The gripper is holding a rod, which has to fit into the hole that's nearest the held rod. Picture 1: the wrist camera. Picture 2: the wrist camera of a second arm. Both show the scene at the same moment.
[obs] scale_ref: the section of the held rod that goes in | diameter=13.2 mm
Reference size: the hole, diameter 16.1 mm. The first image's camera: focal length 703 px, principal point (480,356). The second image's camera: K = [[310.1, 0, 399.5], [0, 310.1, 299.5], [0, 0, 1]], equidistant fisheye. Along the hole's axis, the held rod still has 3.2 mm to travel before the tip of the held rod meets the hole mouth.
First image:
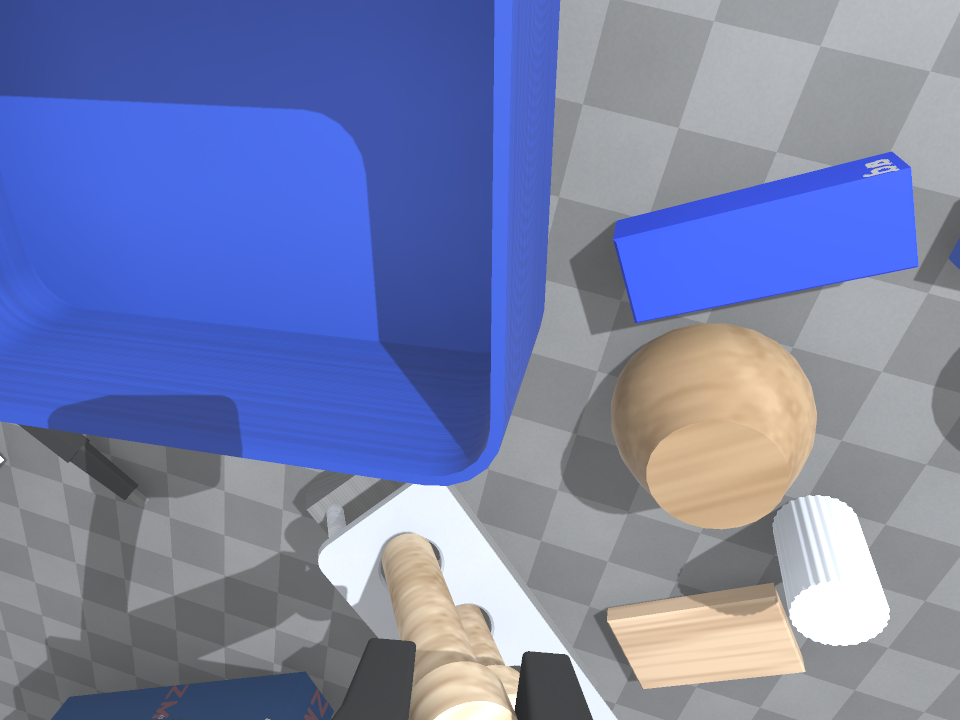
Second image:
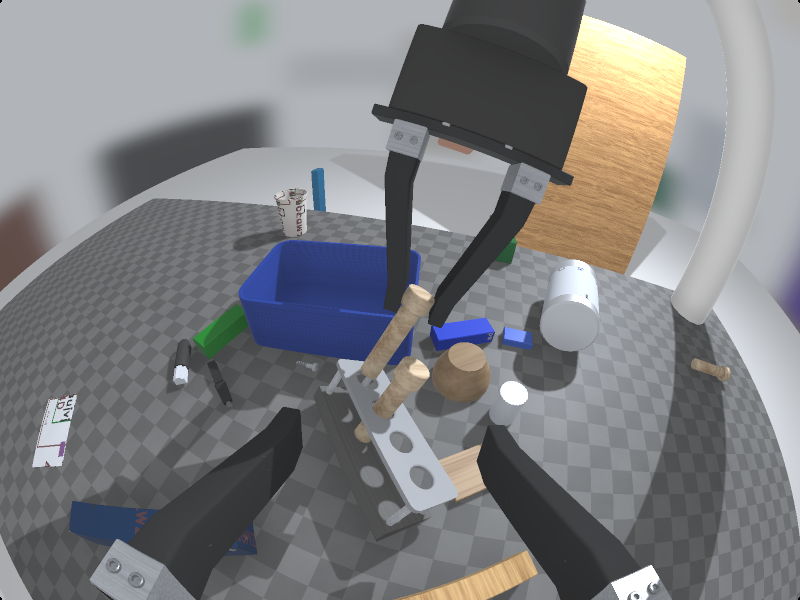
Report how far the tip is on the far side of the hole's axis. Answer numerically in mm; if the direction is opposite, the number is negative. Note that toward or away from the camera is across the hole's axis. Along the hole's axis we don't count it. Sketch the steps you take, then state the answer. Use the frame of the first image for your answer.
The first image: tip at (407,557), hole at (411,567)
The second image: tip at (369,372), hole at (368,380)
Let g be the gap along the axis, d the offset away from the first image's camera, and s the offset to the right in the first image
s ≈ -0.2 mm
In the first image it looks -2.7 mm out along the axis: 0.5 g + 0.87 d = -2.7
In the second image it looks 5.0 mm out along the axis: 0.82 g - 0.5 d + 0.27 s = 5.0
Solving: g = 3.2 mm, d = -4.9 mm
Answer: -4.9
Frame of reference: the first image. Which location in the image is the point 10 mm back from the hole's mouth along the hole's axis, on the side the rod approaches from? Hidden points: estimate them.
(418,587)
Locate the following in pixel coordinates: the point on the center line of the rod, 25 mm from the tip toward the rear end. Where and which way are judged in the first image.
(424,610)
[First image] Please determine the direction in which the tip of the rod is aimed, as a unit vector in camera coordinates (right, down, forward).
[-0.25, -0.21, 0.95]
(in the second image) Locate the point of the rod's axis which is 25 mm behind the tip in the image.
(387,345)
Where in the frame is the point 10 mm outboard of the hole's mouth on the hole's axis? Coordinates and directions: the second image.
(375,370)
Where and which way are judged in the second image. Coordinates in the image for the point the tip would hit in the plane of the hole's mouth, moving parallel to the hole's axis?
(367,375)
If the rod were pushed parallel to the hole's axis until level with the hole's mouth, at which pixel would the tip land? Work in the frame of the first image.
(405,551)
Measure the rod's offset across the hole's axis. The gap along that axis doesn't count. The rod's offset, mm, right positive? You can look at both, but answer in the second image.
-2.6 mm
